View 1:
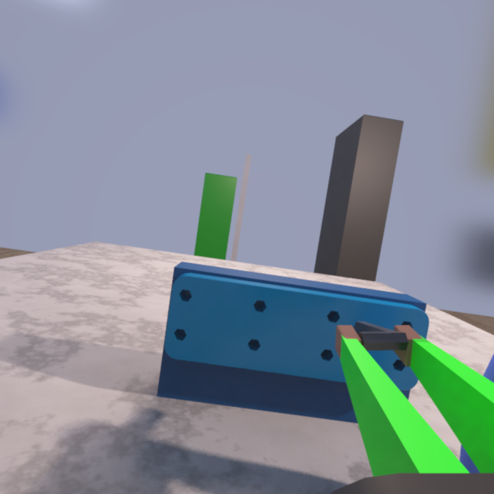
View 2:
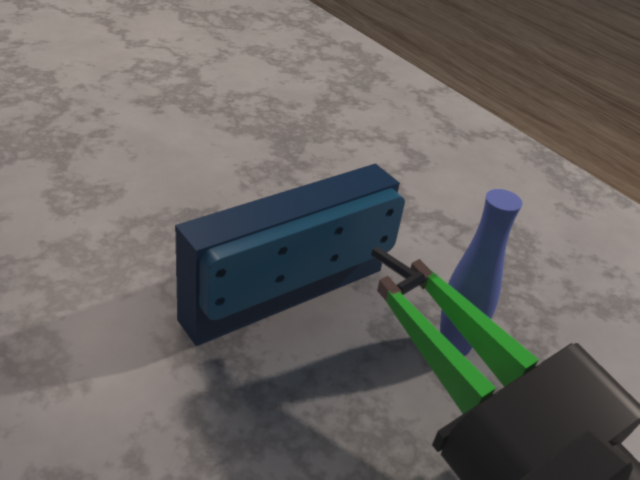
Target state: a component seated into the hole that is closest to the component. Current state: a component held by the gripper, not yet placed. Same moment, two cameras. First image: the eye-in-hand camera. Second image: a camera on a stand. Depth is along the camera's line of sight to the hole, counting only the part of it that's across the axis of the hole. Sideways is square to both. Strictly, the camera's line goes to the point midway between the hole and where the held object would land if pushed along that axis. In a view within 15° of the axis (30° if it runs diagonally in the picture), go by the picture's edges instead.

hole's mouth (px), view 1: [333, 316]
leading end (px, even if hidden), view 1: [360, 328]
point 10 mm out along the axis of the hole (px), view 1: [337, 321]
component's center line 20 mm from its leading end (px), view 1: [373, 333]
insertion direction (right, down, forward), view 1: [-0.02, -0.08, 1.00]
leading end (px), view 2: [375, 251]
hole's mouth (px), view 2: [338, 231]
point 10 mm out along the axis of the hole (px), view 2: [346, 238]
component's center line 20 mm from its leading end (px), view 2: [393, 263]
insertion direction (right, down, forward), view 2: [-0.57, -0.56, 0.60]
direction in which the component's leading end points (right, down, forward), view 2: [-0.58, -0.41, 0.70]
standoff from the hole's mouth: 3.53 cm
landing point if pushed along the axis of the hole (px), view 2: [345, 224]
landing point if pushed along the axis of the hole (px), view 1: [343, 311]
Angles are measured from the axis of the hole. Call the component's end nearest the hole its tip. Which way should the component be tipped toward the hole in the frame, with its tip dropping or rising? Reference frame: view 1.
rising
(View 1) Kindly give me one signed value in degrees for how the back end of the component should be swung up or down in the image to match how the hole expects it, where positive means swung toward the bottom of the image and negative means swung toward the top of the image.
+10°
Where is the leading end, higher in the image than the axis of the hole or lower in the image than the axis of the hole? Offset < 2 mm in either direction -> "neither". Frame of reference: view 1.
higher
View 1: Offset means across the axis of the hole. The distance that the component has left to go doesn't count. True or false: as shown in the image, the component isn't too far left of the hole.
True
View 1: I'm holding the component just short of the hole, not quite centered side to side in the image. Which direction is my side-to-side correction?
Leftward.
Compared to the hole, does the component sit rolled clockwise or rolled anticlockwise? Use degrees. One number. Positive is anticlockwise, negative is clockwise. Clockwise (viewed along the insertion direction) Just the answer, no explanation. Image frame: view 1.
9
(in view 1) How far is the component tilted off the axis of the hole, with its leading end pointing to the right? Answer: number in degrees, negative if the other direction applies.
-1
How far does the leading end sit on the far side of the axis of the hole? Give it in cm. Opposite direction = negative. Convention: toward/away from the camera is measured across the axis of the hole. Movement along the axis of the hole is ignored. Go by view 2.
0.06
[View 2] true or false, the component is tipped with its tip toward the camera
false
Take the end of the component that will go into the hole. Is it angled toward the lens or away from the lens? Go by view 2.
Away from the lens
